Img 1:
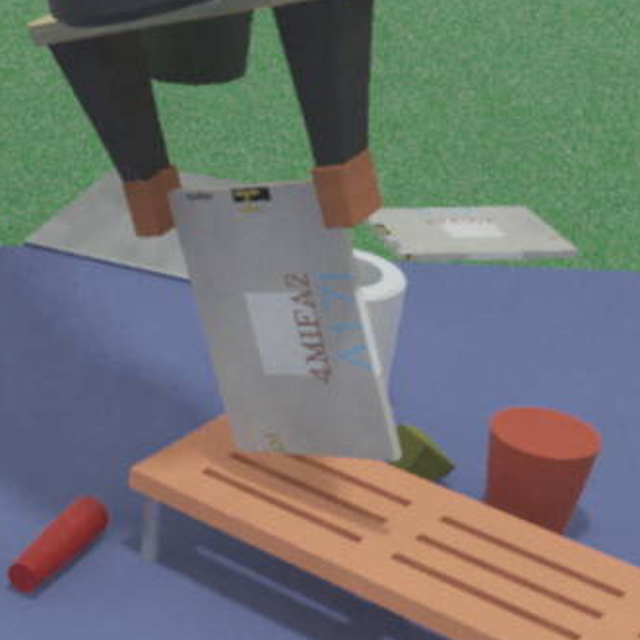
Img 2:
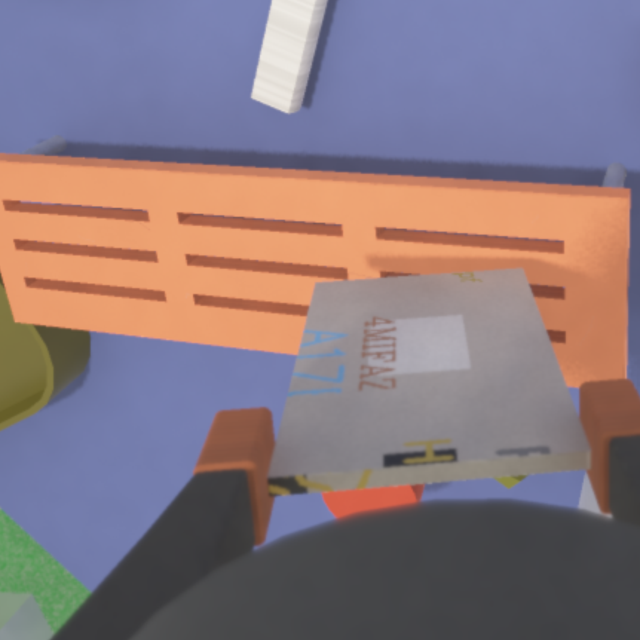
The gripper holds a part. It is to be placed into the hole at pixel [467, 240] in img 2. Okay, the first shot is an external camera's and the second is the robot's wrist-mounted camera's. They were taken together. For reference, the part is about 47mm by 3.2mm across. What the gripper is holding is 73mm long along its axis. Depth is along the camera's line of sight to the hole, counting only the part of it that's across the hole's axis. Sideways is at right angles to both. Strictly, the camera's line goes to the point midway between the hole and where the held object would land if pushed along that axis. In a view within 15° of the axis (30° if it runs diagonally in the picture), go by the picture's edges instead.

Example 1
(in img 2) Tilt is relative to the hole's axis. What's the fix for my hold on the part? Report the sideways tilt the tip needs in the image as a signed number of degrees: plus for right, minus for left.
13°
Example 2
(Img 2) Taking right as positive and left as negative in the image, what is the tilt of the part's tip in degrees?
-13°
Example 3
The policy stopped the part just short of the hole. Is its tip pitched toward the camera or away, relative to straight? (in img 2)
Its tip is pitched away from the camera.
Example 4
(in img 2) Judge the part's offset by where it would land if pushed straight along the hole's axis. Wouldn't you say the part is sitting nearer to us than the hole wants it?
No
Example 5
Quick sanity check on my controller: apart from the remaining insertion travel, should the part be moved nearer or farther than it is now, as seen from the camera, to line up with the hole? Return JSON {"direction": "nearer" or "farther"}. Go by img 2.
{"direction": "nearer"}
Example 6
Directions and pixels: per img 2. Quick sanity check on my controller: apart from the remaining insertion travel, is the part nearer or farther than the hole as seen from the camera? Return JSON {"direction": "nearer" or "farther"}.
{"direction": "farther"}
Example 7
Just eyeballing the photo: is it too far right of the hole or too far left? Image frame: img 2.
It's too far left.
